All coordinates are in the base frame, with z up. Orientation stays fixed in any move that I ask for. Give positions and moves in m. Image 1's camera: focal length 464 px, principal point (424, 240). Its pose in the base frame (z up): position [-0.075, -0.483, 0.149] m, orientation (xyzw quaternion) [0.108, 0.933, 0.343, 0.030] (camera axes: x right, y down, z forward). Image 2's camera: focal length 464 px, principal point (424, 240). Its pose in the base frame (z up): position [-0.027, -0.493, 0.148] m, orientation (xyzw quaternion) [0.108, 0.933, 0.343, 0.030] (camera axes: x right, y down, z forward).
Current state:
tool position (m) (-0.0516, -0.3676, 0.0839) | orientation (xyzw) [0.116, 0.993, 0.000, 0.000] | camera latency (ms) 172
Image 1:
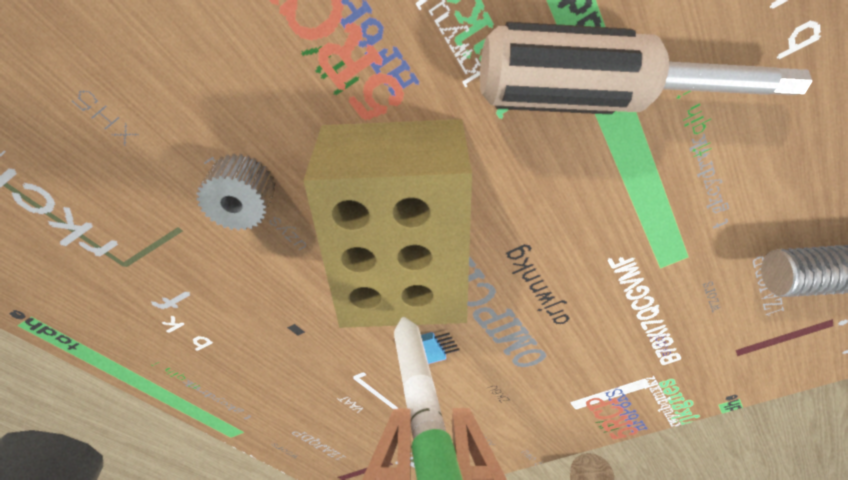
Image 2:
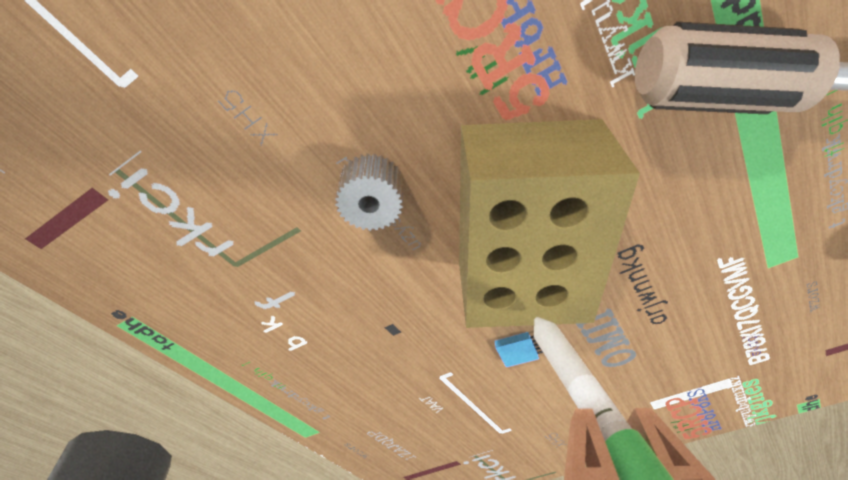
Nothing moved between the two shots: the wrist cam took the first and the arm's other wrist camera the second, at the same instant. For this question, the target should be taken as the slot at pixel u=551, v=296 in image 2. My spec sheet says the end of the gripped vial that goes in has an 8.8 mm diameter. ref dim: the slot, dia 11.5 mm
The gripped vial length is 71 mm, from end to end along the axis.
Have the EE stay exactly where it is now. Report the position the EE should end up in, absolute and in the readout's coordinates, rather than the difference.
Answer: (-0.0516, -0.3676, 0.0839)
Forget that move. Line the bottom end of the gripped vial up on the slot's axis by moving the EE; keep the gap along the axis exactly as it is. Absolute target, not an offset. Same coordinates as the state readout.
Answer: (-0.0581, -0.3737, 0.0839)
